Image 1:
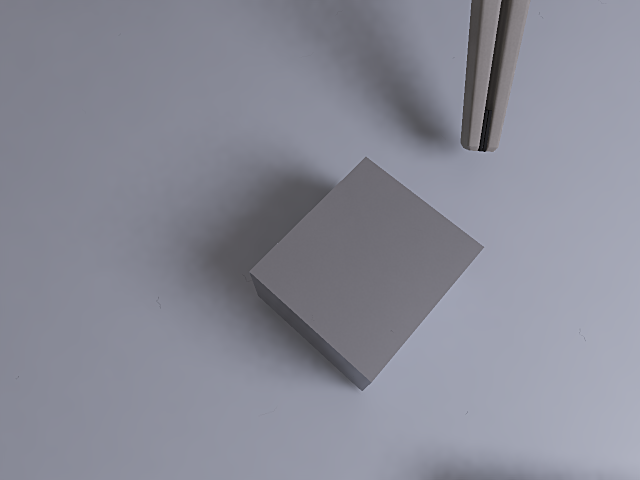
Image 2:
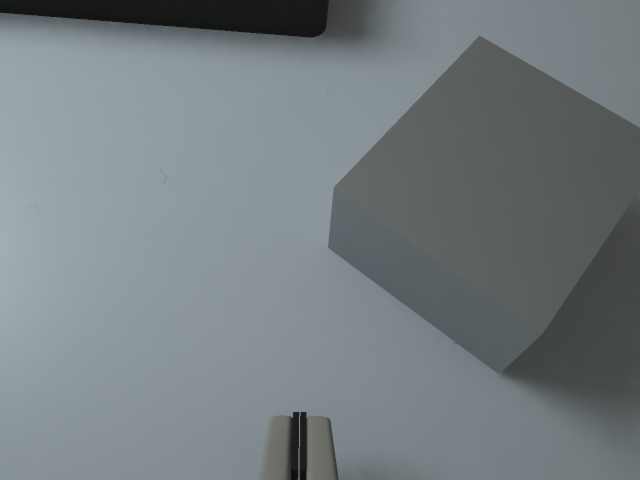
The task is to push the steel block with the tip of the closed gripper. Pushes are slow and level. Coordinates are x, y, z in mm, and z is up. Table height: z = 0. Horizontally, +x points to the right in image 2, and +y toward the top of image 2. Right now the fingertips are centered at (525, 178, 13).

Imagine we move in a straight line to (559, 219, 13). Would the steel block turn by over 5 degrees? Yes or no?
No

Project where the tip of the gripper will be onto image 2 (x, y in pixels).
(446, 253)
